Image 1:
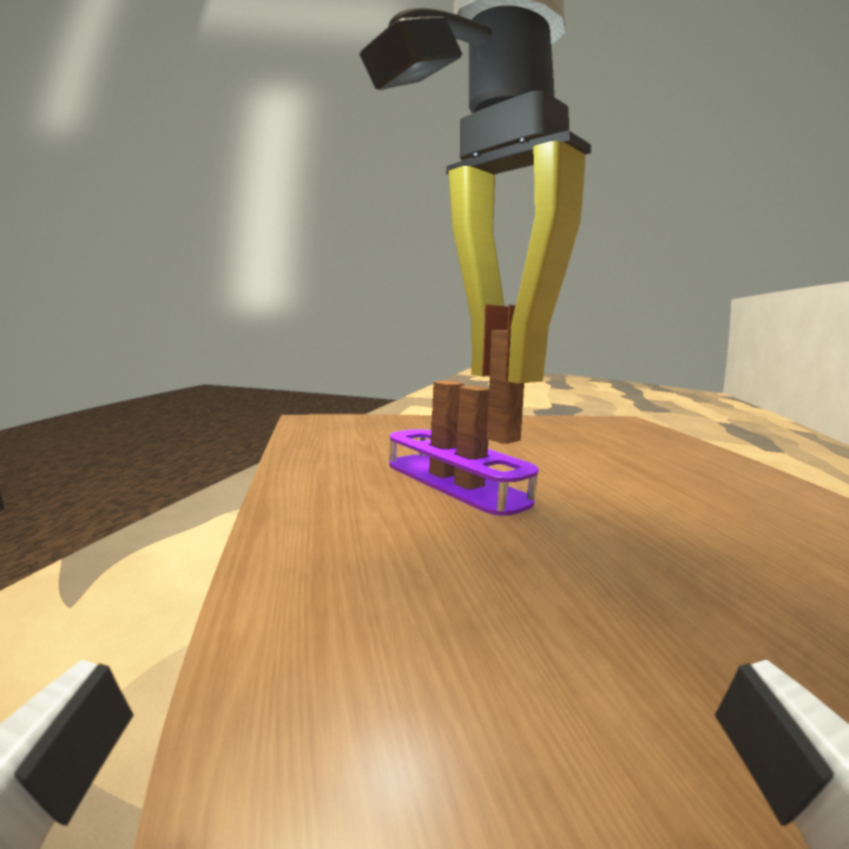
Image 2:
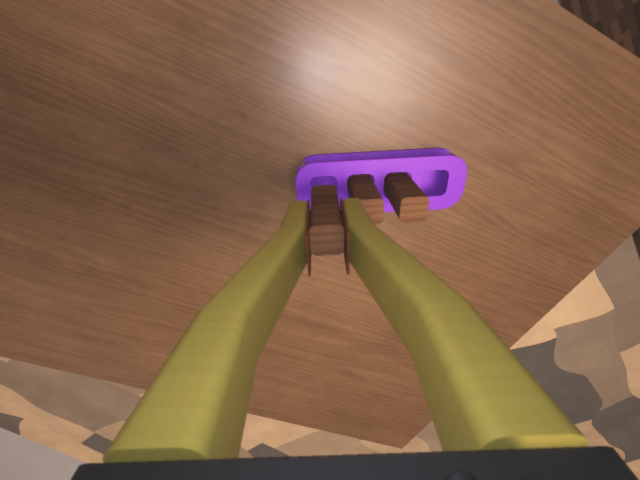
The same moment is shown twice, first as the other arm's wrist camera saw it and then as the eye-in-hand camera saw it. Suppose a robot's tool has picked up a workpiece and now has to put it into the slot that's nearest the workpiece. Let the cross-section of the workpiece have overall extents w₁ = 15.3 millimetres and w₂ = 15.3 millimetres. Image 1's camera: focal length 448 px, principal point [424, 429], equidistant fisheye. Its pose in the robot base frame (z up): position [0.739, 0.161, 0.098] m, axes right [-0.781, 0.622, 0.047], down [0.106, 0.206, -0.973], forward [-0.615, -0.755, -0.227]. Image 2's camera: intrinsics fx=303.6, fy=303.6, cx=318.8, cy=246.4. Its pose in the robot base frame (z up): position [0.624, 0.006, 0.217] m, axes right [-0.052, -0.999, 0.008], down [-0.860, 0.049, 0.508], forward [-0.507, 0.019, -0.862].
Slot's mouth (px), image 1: [501, 465]
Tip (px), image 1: [503, 439]
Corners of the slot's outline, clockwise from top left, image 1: [479, 463], [500, 459], [523, 466], [502, 472]
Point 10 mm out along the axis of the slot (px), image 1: [503, 448]
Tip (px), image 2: [324, 197]
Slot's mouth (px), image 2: [323, 189]
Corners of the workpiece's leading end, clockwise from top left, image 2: [311, 185], [336, 184], [336, 208], [312, 209]
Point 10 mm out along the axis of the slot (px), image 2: [324, 194]
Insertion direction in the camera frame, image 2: [-0.01, -0.51, 0.86]
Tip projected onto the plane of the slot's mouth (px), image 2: [323, 188]
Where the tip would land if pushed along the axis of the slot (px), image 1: [501, 465]

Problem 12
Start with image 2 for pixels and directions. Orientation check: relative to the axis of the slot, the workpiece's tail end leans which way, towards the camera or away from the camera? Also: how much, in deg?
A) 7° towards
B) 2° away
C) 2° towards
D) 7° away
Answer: C

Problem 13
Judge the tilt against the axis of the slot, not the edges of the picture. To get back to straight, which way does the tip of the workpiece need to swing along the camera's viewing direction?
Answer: Toward the camera

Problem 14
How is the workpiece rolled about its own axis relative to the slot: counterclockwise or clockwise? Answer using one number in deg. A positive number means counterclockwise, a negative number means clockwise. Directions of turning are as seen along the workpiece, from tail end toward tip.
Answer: 0

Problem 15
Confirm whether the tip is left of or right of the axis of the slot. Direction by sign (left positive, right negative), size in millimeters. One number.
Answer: 0.0

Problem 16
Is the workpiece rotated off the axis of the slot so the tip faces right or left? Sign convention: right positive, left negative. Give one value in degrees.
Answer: 0

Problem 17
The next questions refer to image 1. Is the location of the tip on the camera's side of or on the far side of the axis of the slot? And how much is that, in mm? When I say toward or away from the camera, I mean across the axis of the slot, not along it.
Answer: Camera's side, 0.4 mm
